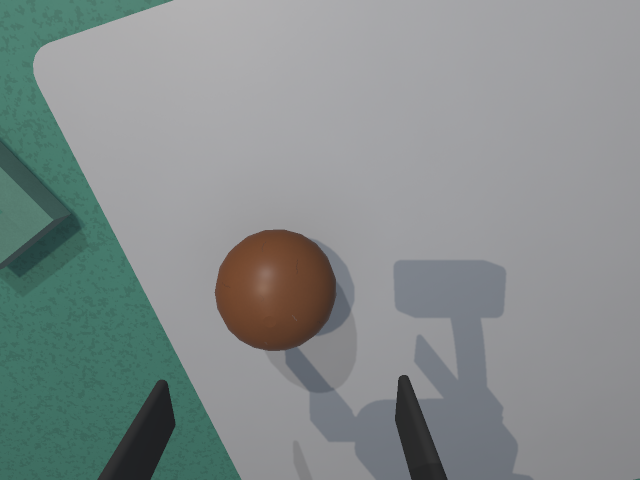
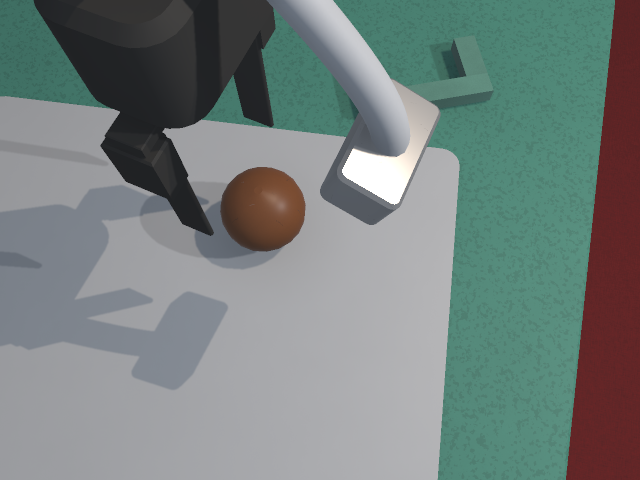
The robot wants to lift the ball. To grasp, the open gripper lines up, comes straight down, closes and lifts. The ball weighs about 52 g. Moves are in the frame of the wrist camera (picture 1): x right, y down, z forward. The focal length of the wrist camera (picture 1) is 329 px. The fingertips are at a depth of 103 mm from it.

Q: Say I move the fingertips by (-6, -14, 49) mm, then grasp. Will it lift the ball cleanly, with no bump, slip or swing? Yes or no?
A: Yes
